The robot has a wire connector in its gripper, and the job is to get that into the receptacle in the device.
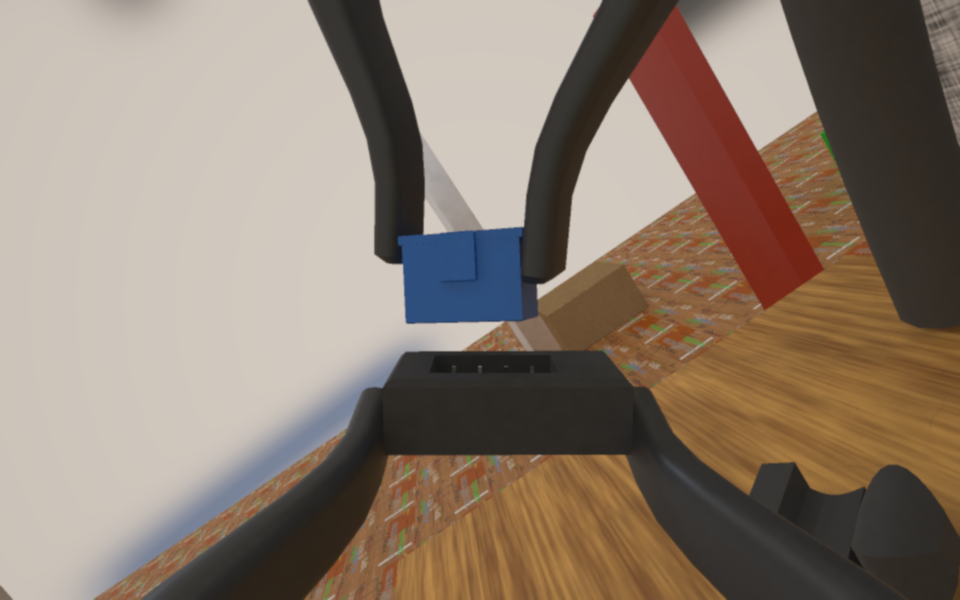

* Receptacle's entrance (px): x=493, y=363
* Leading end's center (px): x=473, y=320
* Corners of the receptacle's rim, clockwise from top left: x=435, y=355, x=550, y=354, x=558, y=372, x=428, y=373
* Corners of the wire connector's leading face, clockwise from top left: x=405, y=324, x=431, y=319, x=538, y=317, x=522, y=321
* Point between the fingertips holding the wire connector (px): x=467, y=269
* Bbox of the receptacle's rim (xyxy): [428, 354, 558, 373]
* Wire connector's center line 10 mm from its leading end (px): x=471, y=276
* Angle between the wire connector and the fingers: 14 deg
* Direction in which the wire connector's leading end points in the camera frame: [0.04, 1.00, 0.02]
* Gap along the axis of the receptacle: 0.0092 m
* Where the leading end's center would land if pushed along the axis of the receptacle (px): x=473, y=359
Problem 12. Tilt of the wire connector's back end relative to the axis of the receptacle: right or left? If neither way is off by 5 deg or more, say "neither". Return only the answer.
neither
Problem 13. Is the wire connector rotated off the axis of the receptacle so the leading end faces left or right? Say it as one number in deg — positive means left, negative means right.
-2
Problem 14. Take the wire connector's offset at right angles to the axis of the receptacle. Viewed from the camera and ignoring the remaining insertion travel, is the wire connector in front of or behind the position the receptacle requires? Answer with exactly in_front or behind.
behind
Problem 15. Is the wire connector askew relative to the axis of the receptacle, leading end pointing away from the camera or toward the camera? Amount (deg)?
8 deg toward
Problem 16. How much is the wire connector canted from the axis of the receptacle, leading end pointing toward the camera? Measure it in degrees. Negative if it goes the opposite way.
8
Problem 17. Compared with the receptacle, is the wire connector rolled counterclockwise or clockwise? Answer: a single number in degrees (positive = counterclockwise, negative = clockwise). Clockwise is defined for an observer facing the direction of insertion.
-18
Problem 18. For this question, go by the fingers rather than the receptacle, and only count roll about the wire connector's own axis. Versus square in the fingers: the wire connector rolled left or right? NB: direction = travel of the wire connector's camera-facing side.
Right
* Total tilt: 8 deg
